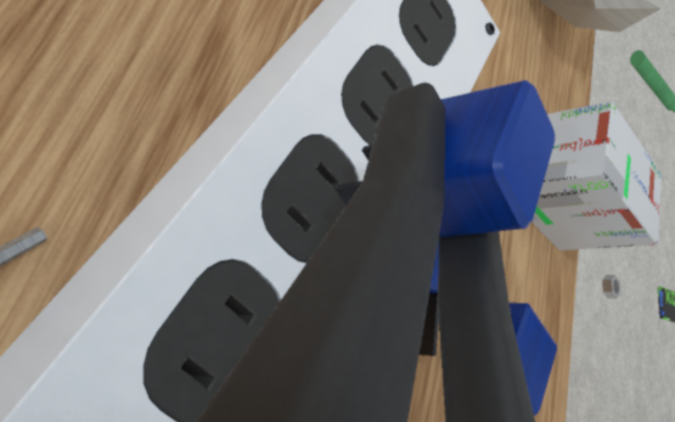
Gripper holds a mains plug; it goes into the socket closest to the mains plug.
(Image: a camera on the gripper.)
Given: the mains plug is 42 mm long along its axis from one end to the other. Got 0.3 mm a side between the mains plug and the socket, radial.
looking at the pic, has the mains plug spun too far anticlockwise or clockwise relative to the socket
clockwise

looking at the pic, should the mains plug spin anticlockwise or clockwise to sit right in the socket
anticlockwise

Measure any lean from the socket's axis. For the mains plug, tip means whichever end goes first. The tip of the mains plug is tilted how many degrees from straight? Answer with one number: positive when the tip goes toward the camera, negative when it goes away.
+6.7°

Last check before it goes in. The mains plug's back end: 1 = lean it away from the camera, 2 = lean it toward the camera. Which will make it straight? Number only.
2

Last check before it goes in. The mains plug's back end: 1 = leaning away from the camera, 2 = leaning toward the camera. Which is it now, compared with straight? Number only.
1

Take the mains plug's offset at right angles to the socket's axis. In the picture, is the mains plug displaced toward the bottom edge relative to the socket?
No

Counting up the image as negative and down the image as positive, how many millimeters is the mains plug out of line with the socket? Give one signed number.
-2.6 mm

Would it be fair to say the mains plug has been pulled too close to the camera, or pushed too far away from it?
pushed
